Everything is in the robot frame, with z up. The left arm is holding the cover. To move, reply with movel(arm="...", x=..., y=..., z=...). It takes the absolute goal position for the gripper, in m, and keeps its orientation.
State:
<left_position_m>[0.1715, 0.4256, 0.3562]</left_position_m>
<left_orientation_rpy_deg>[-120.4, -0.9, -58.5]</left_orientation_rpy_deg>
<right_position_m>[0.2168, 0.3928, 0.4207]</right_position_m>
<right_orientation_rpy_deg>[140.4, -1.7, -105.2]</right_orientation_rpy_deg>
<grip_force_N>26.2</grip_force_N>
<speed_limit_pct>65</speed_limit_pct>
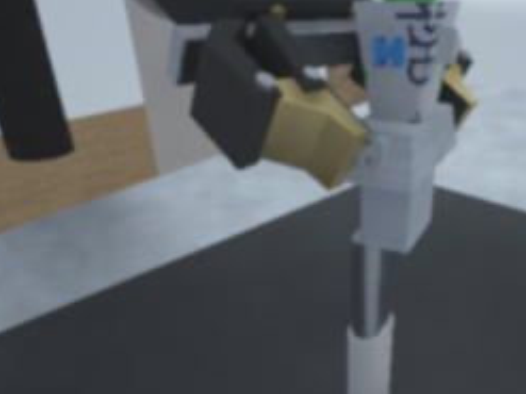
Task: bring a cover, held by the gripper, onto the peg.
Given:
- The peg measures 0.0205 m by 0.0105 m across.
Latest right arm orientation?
[140.4, -1.7, -105.2]
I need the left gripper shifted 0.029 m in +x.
movel(arm="left", x=0.2005, y=0.4256, z=0.3562)
